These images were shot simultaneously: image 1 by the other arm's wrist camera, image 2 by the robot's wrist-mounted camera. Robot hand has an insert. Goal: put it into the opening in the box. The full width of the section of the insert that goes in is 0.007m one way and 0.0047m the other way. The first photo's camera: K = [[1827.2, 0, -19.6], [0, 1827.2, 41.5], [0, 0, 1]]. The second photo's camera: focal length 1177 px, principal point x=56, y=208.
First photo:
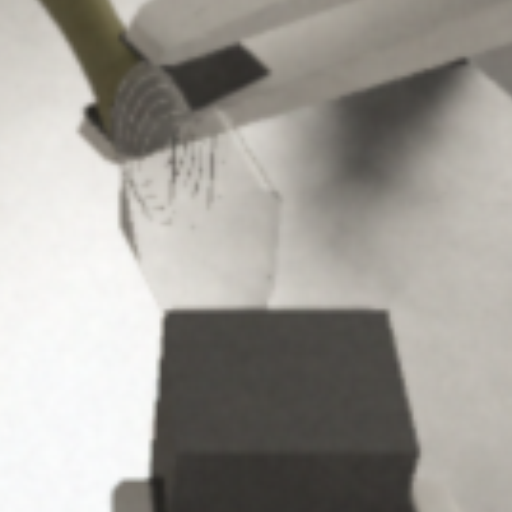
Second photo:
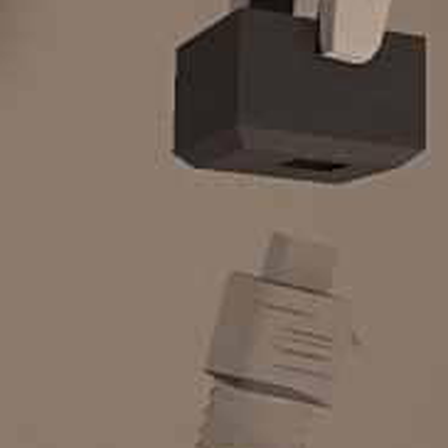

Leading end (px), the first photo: x=243, y=297
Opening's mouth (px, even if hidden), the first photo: x=286, y=382
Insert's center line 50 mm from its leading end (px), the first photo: x=83, y=13
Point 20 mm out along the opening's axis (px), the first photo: x=258, y=213
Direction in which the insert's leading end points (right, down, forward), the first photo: [0.23, 0.51, -0.83]
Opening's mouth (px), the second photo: x=312, y=165
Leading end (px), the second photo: x=305, y=240
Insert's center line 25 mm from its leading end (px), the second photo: x=254, y=436
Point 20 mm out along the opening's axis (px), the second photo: x=310, y=330
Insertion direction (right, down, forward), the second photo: [0.05, -0.99, 0.16]
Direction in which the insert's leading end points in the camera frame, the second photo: [0.25, -0.97, -0.03]
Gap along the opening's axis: 8.9 mm
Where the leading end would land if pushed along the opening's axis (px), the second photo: x=306, y=169
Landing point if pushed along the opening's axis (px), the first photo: x=255, y=376
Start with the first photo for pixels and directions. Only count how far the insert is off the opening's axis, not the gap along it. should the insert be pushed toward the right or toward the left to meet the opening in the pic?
toward the right
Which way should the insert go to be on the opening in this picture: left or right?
right
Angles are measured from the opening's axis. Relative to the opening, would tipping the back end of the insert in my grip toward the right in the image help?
Yes
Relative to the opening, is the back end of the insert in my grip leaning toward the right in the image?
No
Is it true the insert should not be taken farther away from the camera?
No
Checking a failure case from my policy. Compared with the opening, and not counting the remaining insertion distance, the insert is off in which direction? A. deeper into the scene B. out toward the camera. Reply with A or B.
B
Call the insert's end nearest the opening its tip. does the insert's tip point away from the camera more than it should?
no
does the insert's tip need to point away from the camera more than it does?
yes
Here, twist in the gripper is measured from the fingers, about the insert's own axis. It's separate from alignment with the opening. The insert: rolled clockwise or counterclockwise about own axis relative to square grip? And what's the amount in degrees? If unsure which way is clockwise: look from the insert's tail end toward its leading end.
Clockwise, 17°
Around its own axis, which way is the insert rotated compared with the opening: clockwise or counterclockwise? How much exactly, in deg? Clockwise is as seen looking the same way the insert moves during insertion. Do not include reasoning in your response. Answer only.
0°
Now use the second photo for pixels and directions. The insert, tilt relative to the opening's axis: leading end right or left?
Right
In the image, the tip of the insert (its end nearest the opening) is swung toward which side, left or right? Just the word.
right
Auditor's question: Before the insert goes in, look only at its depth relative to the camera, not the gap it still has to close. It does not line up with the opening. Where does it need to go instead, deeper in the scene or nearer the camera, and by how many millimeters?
Nearer the camera, 2.7 mm
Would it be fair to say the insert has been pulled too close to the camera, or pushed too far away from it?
pushed
